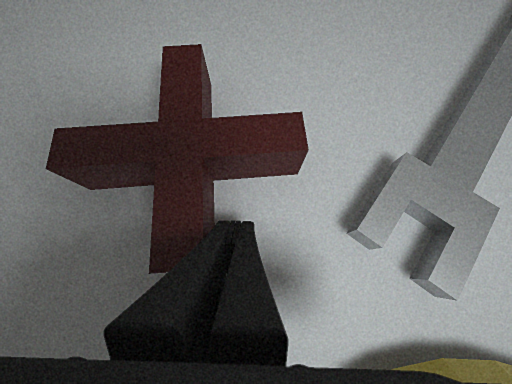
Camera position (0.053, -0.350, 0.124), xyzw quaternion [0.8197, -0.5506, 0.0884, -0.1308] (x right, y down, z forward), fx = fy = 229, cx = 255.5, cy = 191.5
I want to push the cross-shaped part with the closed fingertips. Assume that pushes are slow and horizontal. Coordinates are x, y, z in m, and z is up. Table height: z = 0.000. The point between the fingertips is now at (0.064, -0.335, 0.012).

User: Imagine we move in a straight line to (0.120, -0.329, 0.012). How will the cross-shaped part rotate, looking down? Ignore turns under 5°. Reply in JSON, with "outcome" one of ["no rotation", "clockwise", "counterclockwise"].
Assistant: {"outcome": "counterclockwise"}
